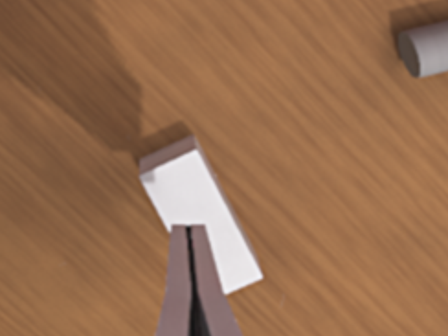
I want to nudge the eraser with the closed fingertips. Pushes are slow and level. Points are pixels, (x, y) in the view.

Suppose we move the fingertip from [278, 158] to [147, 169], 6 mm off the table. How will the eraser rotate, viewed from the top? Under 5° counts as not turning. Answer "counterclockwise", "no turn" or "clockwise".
counterclockwise
